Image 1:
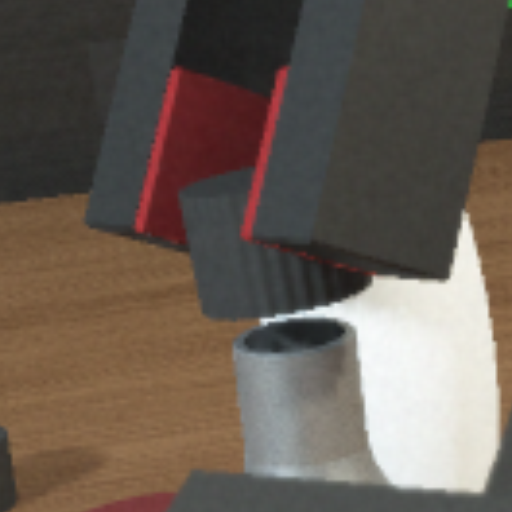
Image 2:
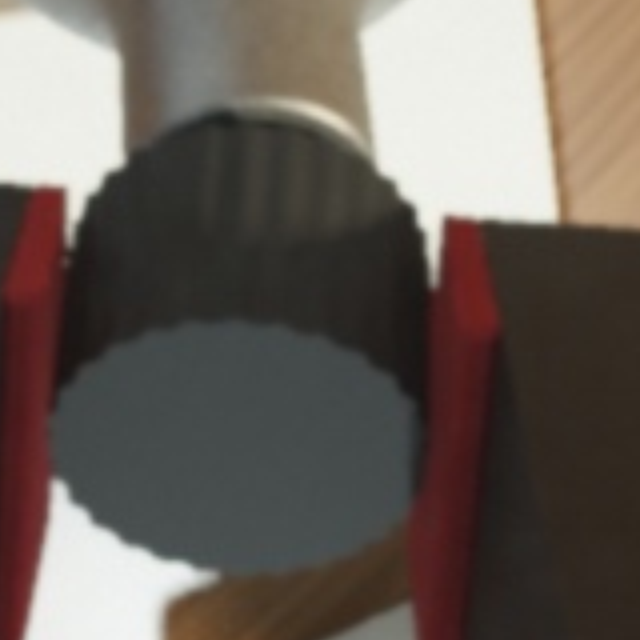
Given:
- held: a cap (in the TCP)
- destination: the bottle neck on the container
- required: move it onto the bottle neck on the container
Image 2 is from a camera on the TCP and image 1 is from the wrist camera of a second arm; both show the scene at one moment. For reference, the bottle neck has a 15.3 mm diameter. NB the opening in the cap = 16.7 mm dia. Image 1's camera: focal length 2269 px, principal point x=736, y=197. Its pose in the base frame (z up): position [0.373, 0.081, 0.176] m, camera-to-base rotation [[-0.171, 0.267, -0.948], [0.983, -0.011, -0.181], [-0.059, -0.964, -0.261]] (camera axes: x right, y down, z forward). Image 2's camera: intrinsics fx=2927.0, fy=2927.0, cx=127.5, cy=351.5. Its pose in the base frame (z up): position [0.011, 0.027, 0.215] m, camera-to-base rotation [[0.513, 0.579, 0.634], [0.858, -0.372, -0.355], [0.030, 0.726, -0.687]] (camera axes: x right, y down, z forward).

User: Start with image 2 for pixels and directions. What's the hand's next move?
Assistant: Swing the cap's back end 6.0° to the right, pivoting on its leading end. Then slide it straight on.
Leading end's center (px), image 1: x=287, y=296
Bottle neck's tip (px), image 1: x=294, y=335
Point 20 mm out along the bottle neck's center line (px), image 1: x=276, y=179
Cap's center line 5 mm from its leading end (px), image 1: x=280, y=257
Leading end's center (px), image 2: x=250, y=257
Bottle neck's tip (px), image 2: x=252, y=198
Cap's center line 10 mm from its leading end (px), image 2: x=241, y=384
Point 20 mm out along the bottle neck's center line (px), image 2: x=274, y=451
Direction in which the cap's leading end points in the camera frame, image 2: [0.08, -0.73, 0.68]
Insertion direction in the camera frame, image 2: [-0.03, -0.73, 0.69]
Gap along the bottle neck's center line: 5.0 mm
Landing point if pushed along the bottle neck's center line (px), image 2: x=245, y=199
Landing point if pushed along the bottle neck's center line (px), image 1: x=291, y=334
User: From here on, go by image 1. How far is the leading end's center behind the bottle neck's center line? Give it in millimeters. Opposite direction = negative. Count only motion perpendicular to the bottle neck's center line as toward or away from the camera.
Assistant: 0.3
